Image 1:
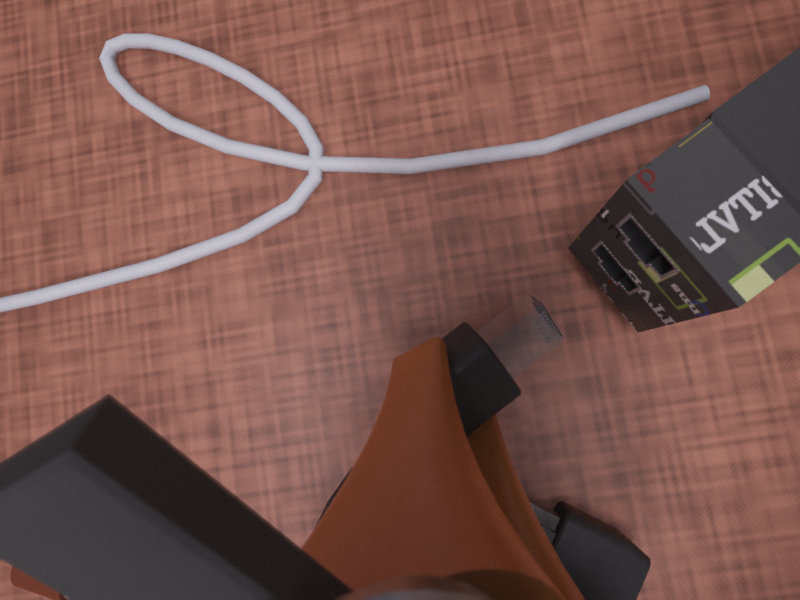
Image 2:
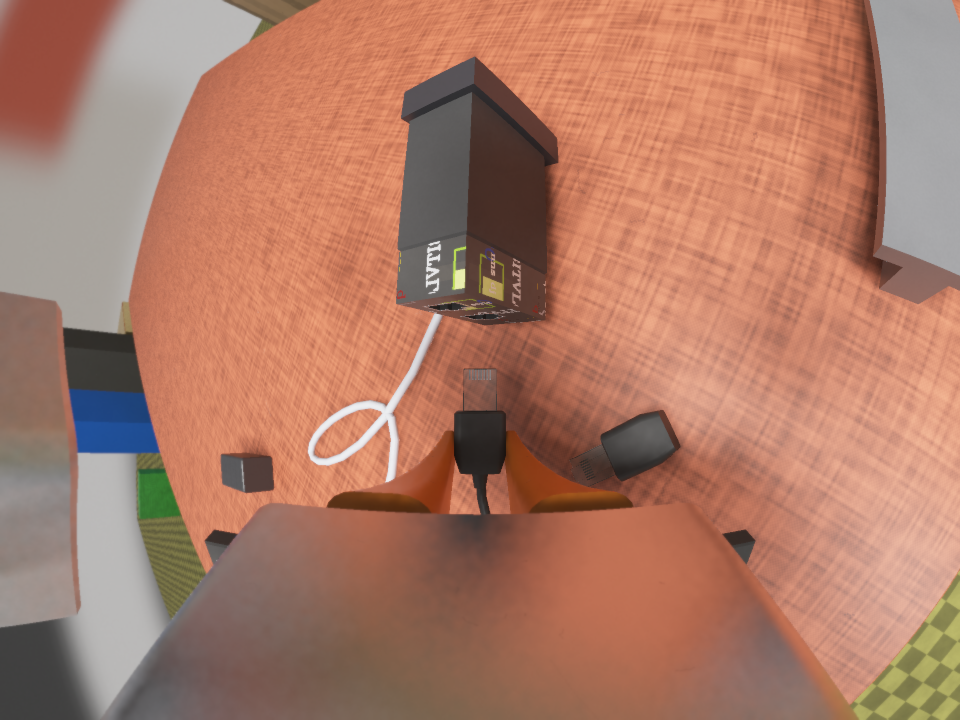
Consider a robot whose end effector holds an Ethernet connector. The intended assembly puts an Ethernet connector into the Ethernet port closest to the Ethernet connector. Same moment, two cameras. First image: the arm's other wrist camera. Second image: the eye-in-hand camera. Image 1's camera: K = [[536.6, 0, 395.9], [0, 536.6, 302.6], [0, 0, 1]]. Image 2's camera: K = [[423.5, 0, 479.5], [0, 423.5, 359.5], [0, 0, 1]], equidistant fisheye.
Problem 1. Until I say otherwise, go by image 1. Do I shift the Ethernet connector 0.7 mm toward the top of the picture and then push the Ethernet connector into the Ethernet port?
Not yet. That move goes the wrong way. Twist the Ethernet connector 36° anticlockwise, as seen from its back end. Move the Ethernet connector 0.7 mm toward the bottom of the picture. Then slide it straight in.
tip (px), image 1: [546, 315]
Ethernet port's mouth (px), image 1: [615, 268]
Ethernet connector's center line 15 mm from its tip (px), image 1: [493, 356]
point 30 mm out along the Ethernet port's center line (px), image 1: [508, 347]
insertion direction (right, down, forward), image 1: [0.80, -0.60, -0.01]
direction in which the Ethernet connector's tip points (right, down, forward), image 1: [0.79, -0.61, -0.01]
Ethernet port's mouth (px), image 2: [483, 316]
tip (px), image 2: [480, 369]
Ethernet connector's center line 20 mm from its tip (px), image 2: [480, 425]
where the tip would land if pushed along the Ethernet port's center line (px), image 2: [481, 316]
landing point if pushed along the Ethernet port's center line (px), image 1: [613, 265]
